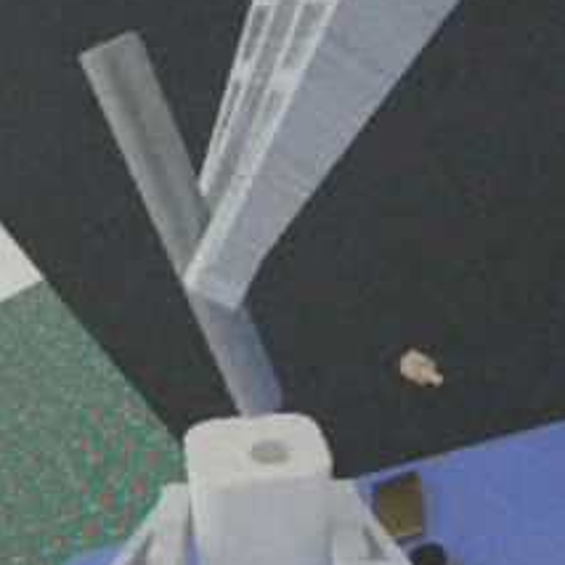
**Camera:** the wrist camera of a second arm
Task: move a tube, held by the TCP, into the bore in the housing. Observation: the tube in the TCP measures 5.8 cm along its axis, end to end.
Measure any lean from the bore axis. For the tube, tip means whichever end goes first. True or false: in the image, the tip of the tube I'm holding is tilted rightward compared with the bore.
True
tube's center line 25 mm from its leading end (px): x=206, y=275

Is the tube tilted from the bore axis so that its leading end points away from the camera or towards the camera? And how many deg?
5° away

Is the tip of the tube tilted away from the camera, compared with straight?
Yes
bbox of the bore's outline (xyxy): [248, 440, 295, 464]
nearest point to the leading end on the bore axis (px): x=270, y=402
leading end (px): x=261, y=404
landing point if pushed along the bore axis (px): x=263, y=453
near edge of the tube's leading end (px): x=262, y=416
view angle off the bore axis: 59°
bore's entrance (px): x=271, y=452

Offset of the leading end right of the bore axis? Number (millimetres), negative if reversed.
-1.5

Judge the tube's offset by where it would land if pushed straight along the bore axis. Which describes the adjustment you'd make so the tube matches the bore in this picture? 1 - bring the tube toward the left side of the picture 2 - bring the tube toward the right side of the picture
2
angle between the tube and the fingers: 50°
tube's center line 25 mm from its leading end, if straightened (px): x=255, y=261
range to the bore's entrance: 12.9 cm
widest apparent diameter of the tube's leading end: 46 px
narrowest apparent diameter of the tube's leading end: 23 px
